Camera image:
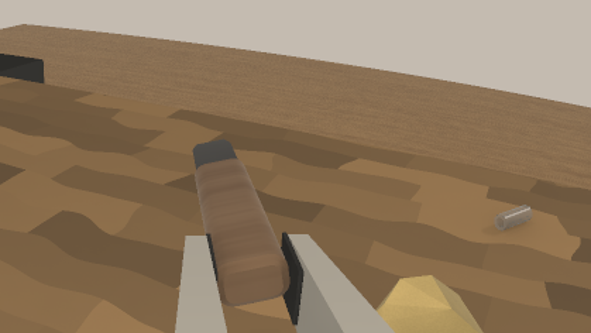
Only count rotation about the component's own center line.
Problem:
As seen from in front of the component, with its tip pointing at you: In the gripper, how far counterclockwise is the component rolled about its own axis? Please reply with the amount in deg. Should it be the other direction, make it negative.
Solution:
-12.0
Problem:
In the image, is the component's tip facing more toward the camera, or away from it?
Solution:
Away
